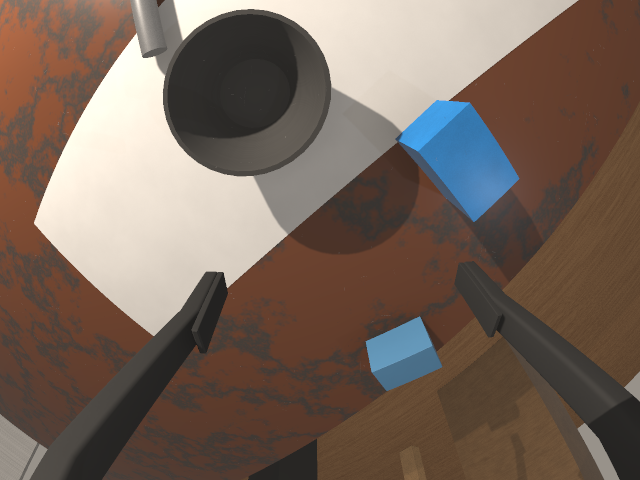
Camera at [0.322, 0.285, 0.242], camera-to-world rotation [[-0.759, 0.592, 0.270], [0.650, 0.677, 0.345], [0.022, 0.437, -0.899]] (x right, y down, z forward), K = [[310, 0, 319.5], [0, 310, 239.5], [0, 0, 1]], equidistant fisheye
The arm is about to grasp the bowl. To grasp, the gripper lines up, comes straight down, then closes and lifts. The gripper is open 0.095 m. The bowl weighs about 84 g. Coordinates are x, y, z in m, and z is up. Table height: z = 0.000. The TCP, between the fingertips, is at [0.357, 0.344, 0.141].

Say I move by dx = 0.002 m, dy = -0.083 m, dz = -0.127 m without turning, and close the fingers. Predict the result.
A finger hits the bowl on the way in.
